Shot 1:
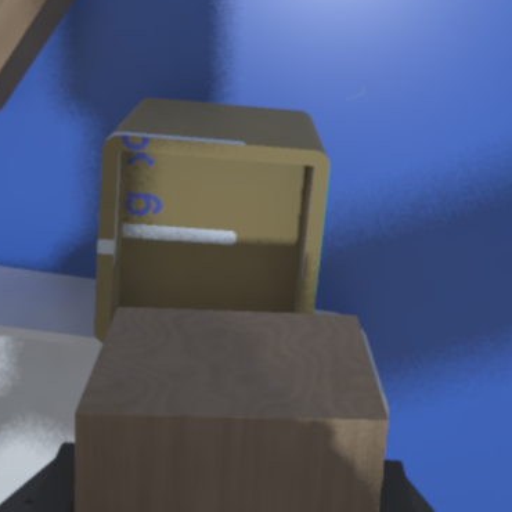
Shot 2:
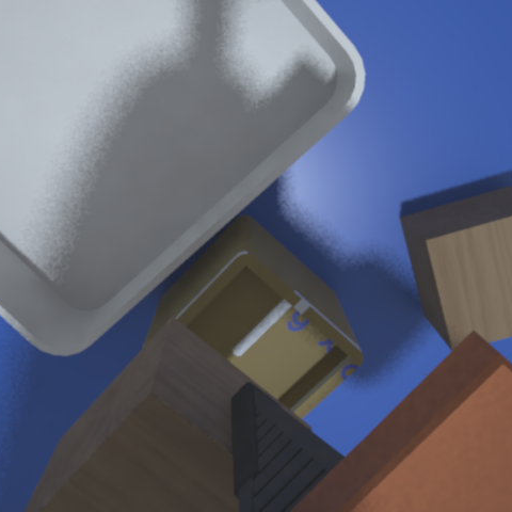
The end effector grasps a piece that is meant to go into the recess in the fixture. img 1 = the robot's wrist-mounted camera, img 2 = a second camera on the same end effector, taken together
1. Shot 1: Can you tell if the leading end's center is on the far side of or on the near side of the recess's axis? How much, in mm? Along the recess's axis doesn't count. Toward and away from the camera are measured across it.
far side, 14 mm
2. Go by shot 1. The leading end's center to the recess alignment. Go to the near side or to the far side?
near side
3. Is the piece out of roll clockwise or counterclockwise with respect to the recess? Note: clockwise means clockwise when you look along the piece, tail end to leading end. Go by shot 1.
counterclockwise
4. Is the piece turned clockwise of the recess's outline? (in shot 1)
No.
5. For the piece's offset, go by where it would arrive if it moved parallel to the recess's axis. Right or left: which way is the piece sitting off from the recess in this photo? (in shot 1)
right
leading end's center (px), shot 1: (232, 417)
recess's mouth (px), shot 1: (210, 249)
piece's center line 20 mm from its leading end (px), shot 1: (228, 505)
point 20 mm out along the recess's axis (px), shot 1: (204, 290)
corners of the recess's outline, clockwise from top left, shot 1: (118, 150), (314, 166), (295, 342), (109, 331)
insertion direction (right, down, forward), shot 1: [-0.06, -0.20, 0.98]
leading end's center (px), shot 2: (184, 432)
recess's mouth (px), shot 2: (249, 361)
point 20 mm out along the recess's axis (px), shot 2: (251, 401)
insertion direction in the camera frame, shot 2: [0.02, -0.23, 0.97]
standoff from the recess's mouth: 38 mm
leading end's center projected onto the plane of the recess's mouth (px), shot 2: (197, 347)
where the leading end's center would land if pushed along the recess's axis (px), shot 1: (237, 310)
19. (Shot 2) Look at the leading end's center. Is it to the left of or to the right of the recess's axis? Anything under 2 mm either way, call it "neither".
left
